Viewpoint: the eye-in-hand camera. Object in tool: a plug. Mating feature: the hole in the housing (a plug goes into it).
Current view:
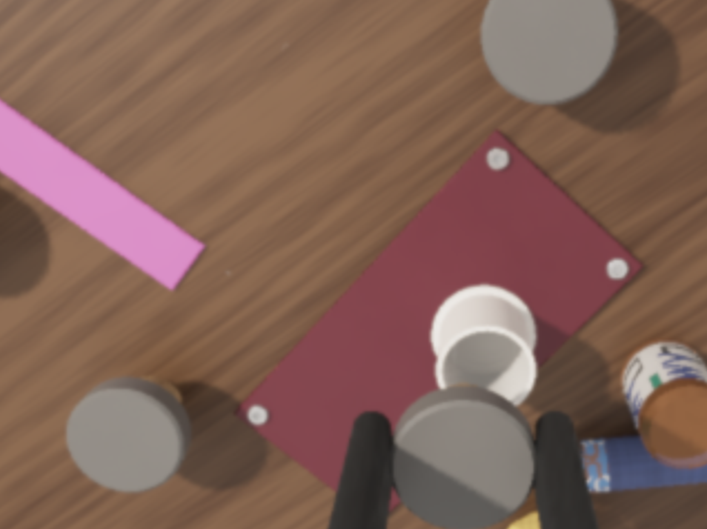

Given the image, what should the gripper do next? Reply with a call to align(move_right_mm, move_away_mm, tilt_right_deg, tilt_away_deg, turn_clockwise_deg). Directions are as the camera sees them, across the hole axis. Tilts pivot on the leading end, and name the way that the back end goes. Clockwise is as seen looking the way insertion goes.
align(6.1, -2.6, 0, 0, 0)
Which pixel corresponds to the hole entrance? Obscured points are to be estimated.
[485, 371]
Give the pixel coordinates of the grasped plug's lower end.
[463, 417]
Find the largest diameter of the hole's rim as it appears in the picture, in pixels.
88 px
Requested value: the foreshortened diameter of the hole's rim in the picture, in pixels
81 px
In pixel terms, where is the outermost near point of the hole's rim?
[485, 330]
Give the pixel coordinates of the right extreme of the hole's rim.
[530, 370]
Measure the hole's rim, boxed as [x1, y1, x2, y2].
[441, 330, 529, 411]
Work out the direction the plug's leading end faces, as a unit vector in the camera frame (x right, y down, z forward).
[0.00, -0.33, 0.94]
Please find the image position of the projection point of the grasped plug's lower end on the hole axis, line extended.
[487, 406]
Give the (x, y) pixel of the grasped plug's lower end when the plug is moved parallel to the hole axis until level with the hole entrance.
[463, 381]
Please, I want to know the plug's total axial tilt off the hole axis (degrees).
0°
